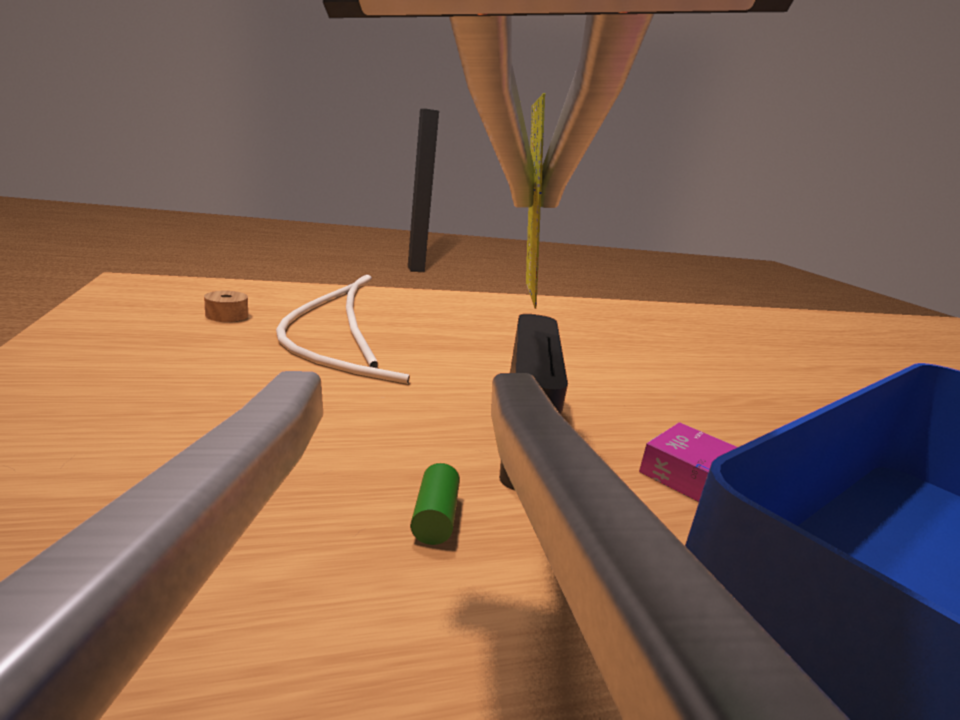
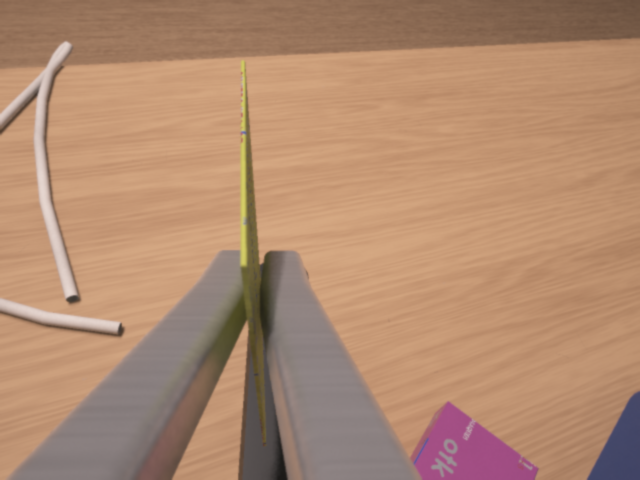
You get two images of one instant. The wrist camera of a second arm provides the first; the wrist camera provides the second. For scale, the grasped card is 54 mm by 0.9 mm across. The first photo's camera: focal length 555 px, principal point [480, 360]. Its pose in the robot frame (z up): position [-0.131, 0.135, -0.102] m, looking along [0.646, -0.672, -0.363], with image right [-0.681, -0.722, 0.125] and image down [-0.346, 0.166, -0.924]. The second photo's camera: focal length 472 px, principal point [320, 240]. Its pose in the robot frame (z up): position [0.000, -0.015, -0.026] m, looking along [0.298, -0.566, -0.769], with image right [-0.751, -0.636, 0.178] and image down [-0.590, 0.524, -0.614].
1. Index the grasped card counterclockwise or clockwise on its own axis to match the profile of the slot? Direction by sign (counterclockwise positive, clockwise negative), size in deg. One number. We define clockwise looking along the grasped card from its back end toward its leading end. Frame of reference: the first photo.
-4
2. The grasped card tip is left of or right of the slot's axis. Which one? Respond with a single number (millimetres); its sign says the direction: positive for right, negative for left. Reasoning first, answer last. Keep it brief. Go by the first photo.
Leading end at [530, 295], slot at [550, 354]
Gap along the axis ≈ 25.4 mm
Pushed straight in, it lands at [522, 344]
Its miss has a component of 29.3 px left
Scale that way ≈ 2.04 px/mm
Offset = 29.3 / 2.04 = 14.4 mm
So: -14.4
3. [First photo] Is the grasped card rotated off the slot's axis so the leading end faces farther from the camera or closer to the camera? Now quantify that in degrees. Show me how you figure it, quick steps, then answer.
If it were straight, the grasped card would be seen about 76° from end-on
It's seen about 77° from end-on
Its back end leans 77 - 76 = 1° farther from the camera, so its leading end points closer to the camera
So: Closer, 1°
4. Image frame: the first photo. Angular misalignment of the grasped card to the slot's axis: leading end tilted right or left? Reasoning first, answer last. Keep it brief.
Leading end at [530, 295]
50 mm back along its center line: [534, 187]
If it were straight, that would be at [548, 188]
The difference has a component of 13.6 px left
At about 2.21 px/mm, that's 13.6 / 2.21 = 6.2 mm
Its back end leans asin(6.2 / 50) = 7° that way, so its leading end points right
So: Right
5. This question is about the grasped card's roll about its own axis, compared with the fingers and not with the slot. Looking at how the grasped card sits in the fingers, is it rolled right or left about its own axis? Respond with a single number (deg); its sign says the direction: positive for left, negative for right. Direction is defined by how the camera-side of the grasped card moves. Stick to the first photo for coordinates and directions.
-4
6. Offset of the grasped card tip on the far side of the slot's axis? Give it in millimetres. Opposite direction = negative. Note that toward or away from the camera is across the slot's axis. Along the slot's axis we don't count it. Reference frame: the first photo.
8.7
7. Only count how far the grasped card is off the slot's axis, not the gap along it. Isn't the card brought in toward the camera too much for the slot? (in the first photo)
No
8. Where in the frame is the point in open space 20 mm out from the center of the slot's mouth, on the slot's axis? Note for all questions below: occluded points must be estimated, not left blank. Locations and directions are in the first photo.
[557, 315]
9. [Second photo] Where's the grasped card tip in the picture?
[262, 357]
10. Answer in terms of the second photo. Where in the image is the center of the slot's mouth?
[294, 415]
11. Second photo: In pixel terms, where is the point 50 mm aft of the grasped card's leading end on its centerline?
[253, 263]
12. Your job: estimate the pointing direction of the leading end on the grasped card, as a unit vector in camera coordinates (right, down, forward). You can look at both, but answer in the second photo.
[-0.06, 0.63, 0.77]
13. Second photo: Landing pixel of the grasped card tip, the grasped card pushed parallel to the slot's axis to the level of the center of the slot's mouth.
[256, 387]
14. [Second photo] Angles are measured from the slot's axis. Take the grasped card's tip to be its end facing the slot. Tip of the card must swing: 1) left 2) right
1
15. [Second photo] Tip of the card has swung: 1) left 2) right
2
